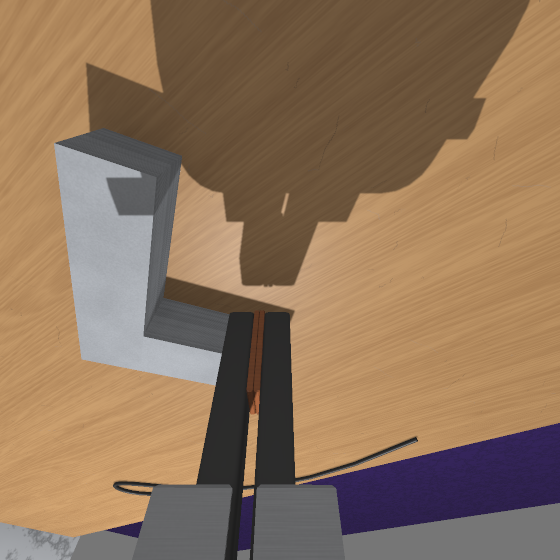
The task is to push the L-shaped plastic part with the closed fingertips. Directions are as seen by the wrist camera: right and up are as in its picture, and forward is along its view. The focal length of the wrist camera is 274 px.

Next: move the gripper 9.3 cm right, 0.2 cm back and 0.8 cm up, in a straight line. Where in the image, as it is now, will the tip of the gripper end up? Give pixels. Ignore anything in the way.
(451, 306)

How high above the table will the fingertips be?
2.0 cm

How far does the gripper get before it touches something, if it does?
All the way

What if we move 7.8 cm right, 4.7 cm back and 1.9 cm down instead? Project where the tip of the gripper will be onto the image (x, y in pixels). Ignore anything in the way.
(492, 404)
